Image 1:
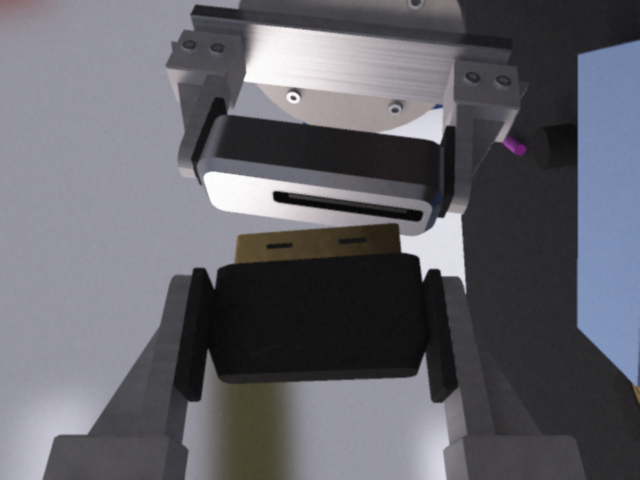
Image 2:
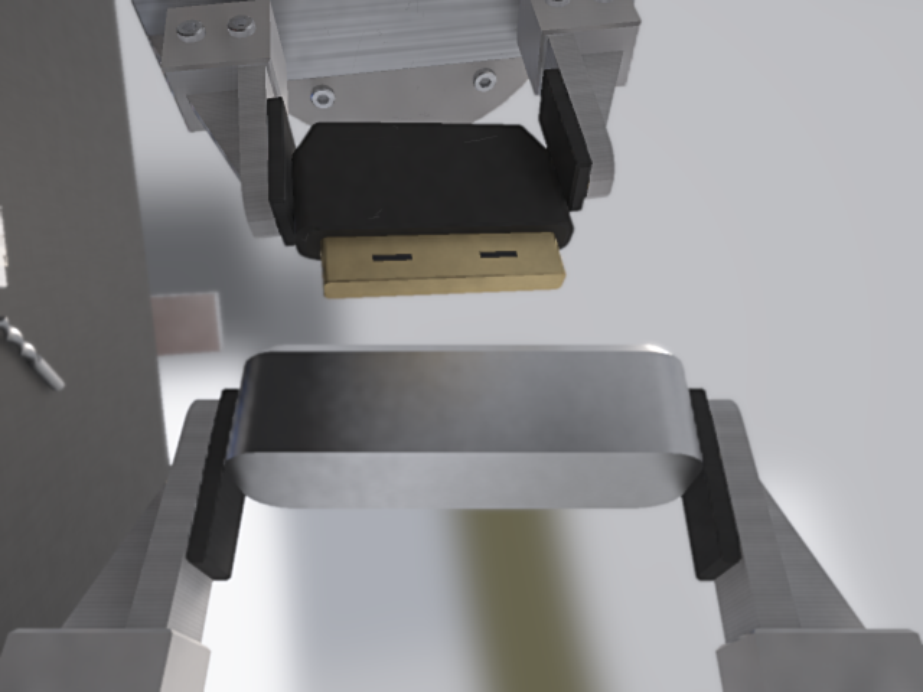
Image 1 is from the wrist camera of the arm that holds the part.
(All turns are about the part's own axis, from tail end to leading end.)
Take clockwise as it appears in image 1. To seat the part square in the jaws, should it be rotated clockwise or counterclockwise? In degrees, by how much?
8° clockwise

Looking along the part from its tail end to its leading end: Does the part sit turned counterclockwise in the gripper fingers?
yes
